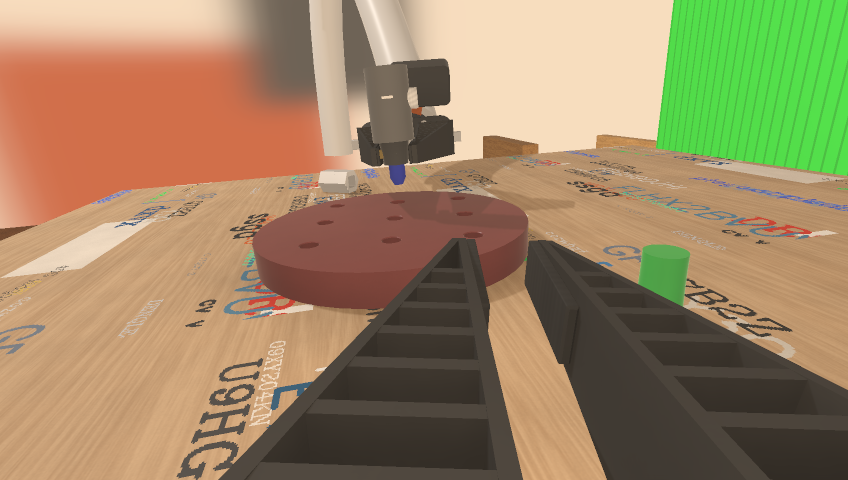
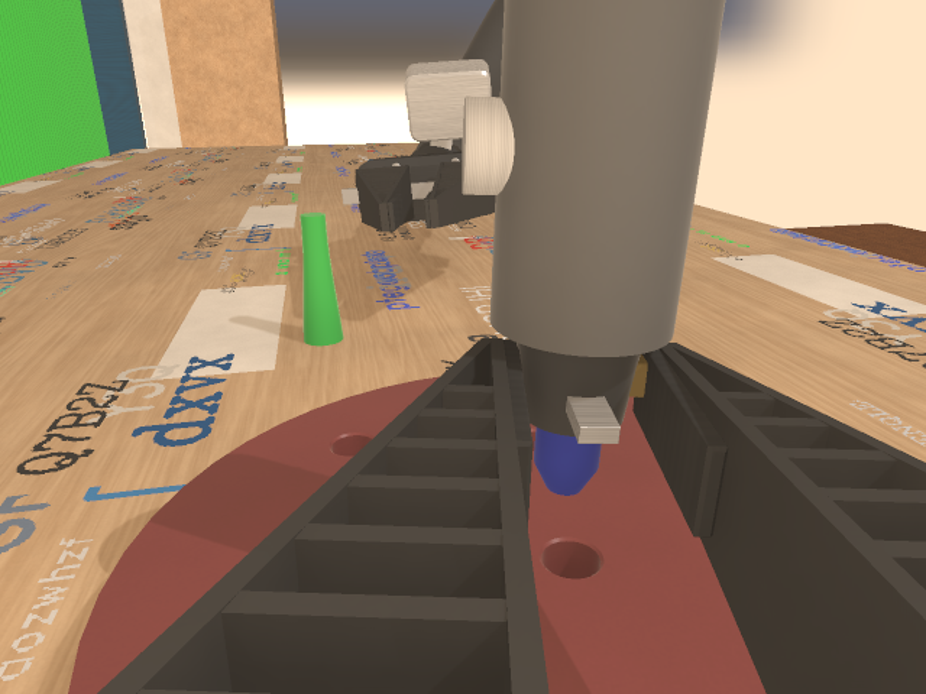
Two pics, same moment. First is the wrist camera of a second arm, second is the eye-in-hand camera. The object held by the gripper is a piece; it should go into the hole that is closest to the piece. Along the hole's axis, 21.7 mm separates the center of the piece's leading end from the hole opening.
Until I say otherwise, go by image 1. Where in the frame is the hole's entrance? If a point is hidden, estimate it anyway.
x=395, y=217
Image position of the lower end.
x=398, y=184
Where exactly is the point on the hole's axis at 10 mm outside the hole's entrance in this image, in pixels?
x=394, y=203
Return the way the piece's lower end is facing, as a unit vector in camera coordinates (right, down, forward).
[0.09, 0.94, 0.31]
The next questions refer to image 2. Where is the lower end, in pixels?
x=563, y=485
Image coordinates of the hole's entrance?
x=571, y=557
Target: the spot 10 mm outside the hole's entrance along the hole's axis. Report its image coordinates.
x=573, y=513
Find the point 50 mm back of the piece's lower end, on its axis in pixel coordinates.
x=593, y=185
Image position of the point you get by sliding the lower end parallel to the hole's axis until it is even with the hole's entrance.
x=558, y=587
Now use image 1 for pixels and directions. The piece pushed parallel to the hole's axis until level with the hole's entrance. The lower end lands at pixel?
x=401, y=214
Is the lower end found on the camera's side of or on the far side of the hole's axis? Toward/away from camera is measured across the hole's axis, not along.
far side
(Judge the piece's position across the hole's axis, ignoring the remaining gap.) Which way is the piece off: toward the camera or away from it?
Away from the camera, 8.2 mm.
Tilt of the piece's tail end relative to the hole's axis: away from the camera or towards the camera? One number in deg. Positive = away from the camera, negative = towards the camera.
1
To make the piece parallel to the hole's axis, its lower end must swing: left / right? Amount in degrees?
left, 2 deg
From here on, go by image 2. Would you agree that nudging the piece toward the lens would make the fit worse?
Yes
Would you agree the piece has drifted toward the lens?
Yes
